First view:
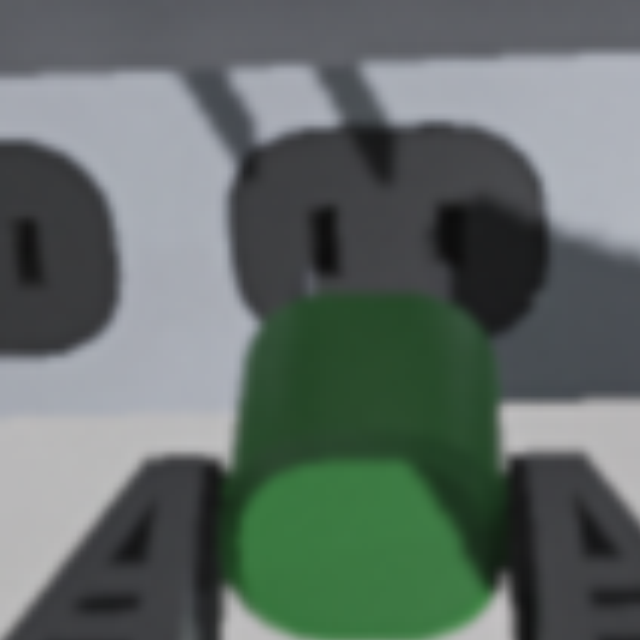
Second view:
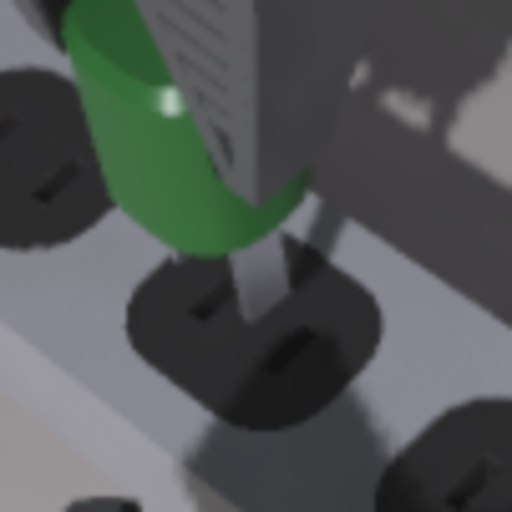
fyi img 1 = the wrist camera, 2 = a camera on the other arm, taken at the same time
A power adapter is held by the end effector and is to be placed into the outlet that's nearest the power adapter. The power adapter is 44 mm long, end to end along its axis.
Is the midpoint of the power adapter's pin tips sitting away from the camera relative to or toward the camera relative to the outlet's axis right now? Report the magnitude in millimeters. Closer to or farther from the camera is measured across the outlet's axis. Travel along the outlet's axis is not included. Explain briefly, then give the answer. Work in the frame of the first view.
The first view: tip at [373, 290], outlet at [387, 239]
The second view: tip at [231, 277], outlet at [253, 320]
Let g be the gap along the axis, d the offset away from the first view's camera, and s the offset to the right in the first view
s ≈ -1.0 mm
In the first view it looks 4.9 mm out along the axis: 0.49 g + 0.87 d = 4.9
In the second view it looks 5.8 mm out along the axis: 0.58 g - 0.33 d - 0.75 s = 5.8
Solving: g = 9.0 mm, d = 0.6 mm
Answer: away, 0.6 mm
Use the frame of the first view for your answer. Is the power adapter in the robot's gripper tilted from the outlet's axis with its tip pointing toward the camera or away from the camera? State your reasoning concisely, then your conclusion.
Tip at [373, 290]
30 mm back along its center line: [367, 456]
If it were straight, that would be at [358, 473]
The difference has a component of 17.1 px toward the camera
At about 9.85 px/mm, that's 17.1 / 9.85 = 1.7 mm
Its back end leans asin(1.7 / 30) = 3° that way, so its tip points away from the camera
Answer: away
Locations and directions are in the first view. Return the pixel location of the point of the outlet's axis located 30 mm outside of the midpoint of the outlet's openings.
[375, 408]
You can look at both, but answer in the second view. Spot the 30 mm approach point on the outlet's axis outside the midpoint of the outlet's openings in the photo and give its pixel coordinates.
[204, 171]
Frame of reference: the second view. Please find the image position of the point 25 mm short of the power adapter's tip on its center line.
[201, 141]
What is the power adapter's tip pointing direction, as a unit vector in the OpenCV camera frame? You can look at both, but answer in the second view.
[0.01, 0.54, 0.84]
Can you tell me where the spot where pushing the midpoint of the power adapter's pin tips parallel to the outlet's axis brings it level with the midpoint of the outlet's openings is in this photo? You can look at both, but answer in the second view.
[244, 318]
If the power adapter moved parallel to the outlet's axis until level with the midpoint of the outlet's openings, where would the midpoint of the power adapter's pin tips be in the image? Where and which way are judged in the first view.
[376, 243]
